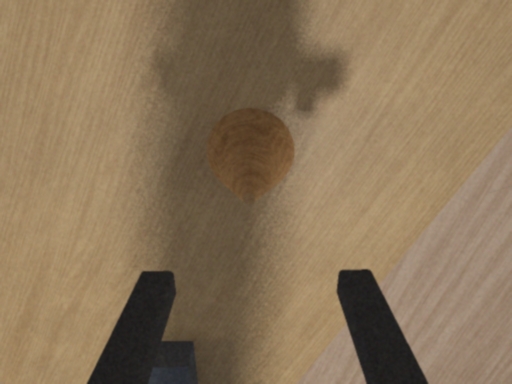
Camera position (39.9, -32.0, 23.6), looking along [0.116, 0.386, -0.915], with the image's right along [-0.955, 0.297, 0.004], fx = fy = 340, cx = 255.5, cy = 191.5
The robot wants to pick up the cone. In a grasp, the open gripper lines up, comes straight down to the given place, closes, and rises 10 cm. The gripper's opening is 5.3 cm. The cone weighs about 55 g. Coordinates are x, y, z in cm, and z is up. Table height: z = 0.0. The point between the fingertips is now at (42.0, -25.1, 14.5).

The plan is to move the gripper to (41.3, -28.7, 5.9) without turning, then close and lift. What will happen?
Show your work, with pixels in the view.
Open fingertips: (195, 118) and (298, 117)
Their height above the table: 5.9 cm
Way in: clear.
Between the pads: nothing. They close 2.2 cm to the side of it.
Answer: The fingers miss it, and close on air.
